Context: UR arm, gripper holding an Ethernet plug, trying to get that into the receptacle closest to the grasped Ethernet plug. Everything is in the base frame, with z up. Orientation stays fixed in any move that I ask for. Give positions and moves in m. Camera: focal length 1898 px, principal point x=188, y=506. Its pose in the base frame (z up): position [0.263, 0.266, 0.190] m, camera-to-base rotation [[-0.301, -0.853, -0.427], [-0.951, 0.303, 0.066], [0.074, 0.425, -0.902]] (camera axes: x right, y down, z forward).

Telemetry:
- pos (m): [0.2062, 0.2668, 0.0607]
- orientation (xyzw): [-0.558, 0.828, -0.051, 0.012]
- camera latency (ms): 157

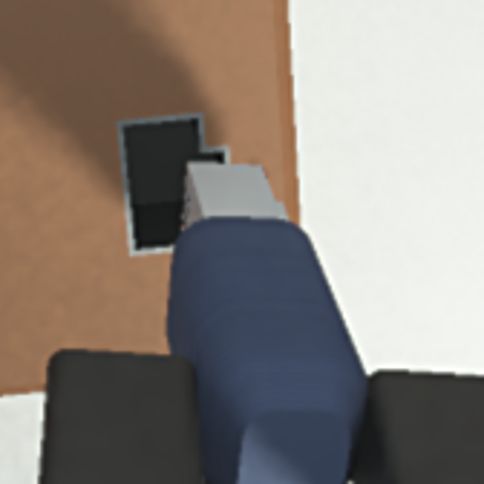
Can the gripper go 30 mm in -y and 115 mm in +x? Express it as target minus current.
[0.1150, -0.0300, 0.0000]
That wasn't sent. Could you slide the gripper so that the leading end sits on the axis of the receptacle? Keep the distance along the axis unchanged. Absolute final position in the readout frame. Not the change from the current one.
[0.2089, 0.2704, 0.0607]
